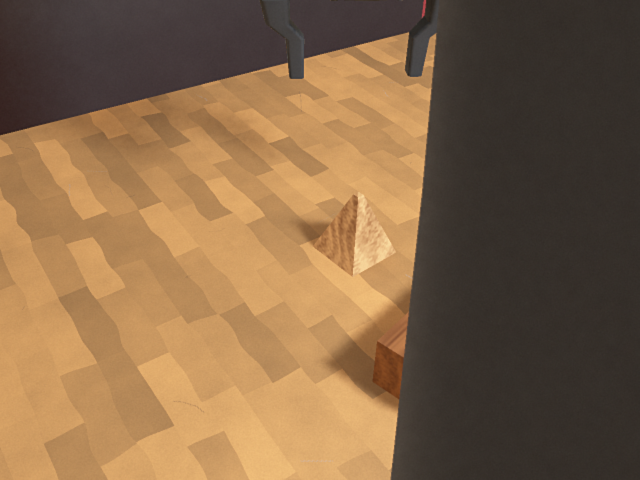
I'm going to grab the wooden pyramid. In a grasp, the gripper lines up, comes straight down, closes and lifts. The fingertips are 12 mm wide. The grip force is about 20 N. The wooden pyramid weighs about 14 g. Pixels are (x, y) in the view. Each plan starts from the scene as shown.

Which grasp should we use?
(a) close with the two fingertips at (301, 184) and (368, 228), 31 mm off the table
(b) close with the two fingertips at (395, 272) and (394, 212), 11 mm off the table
(a)
